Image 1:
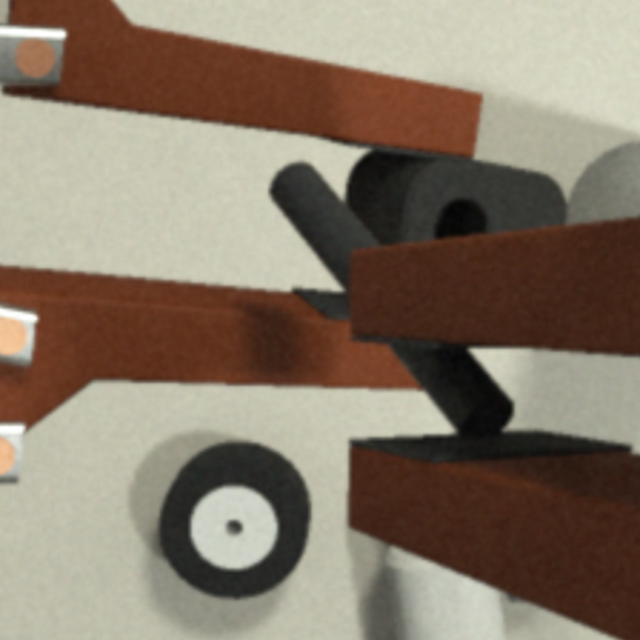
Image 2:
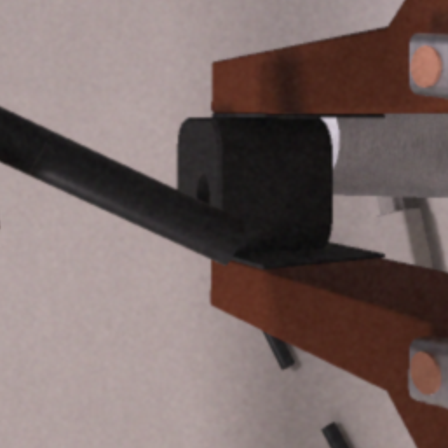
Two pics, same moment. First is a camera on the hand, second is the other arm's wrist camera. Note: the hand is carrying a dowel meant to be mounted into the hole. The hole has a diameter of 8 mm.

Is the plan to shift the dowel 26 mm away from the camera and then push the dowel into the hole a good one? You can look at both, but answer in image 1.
No. Swing the dowel's tail end 23° up in the image and 16° toward the camera, pivoting on its tip. Then make that move, and push it straight in.
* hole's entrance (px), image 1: [461, 229]
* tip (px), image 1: [293, 184]
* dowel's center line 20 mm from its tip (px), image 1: [373, 281]
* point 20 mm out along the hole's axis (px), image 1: [541, 252]
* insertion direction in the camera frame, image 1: [-0.48, -0.19, 0.86]
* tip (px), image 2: [234, 243]
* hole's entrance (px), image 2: [202, 198]
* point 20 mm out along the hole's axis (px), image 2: [78, 202]
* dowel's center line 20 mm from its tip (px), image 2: [98, 180]
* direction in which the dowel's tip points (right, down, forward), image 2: [0.89, 0.44, 0.14]
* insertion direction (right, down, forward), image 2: [0.93, 0.01, 0.36]
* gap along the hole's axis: 3 mm
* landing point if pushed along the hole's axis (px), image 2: [256, 242]
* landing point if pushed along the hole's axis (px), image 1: [283, 181]
